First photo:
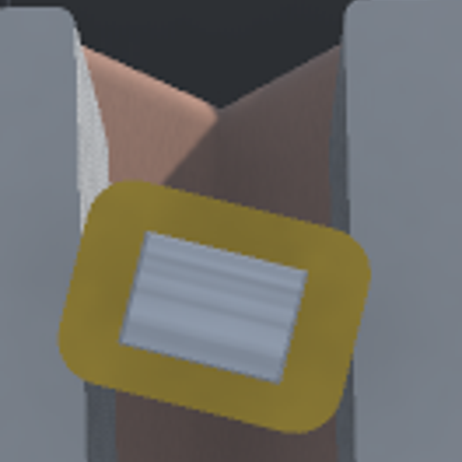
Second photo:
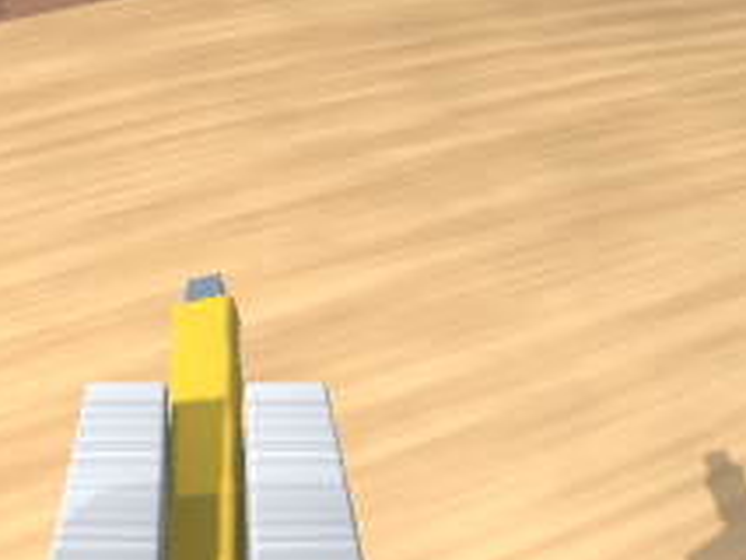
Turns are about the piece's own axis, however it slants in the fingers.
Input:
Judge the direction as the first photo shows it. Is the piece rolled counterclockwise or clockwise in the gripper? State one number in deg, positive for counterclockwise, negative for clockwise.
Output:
-16

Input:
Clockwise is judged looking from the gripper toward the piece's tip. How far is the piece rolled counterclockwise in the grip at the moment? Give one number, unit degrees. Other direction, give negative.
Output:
16

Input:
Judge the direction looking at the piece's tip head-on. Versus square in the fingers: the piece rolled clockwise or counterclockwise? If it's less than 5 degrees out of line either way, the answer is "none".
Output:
clockwise
